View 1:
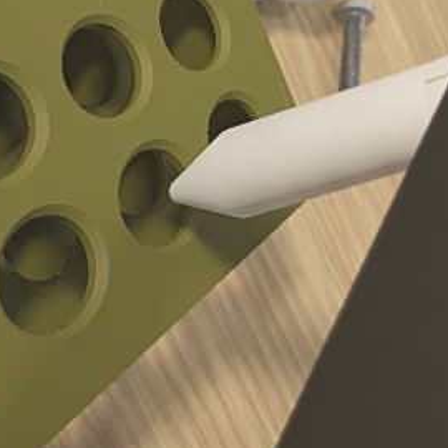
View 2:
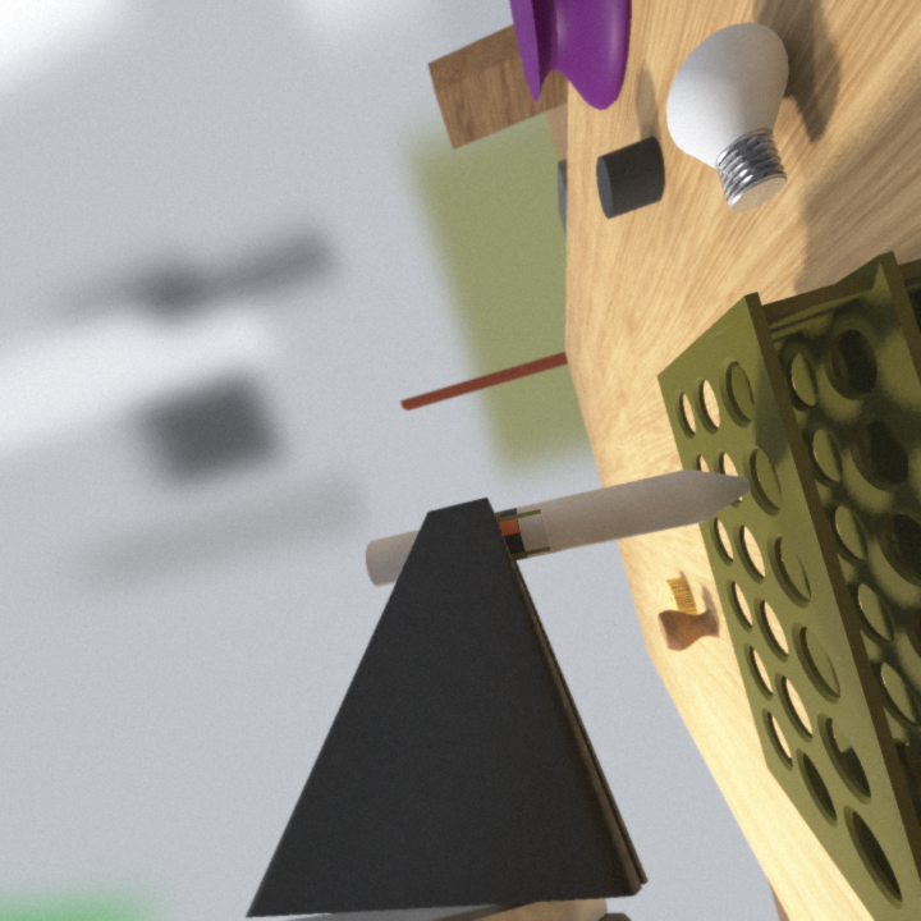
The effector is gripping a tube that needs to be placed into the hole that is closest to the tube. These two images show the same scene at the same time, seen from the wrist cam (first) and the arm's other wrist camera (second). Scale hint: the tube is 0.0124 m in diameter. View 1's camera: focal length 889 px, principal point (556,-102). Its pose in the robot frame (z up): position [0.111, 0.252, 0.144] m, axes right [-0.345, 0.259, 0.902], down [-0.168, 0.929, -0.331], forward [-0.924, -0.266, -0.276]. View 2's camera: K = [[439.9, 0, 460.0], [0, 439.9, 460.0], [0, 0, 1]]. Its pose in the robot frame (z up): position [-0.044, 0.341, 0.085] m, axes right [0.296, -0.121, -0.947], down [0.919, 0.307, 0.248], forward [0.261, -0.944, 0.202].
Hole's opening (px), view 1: (163,194)
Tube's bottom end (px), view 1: (177,191)
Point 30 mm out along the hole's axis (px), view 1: (335,142)
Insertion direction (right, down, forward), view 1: [-0.90, 0.33, 0.28]
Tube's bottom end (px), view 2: (747,484)
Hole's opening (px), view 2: (760,480)
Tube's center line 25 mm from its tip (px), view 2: (631,509)
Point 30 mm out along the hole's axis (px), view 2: (621,510)
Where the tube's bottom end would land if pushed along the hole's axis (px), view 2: (761,481)
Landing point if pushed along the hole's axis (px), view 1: (162,196)
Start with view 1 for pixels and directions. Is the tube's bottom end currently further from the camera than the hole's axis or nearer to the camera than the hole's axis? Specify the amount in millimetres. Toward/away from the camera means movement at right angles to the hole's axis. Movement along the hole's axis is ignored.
0 mm
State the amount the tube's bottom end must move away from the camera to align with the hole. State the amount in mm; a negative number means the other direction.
0
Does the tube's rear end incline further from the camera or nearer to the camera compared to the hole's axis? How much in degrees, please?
0°
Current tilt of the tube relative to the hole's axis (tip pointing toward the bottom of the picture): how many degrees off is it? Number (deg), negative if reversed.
0
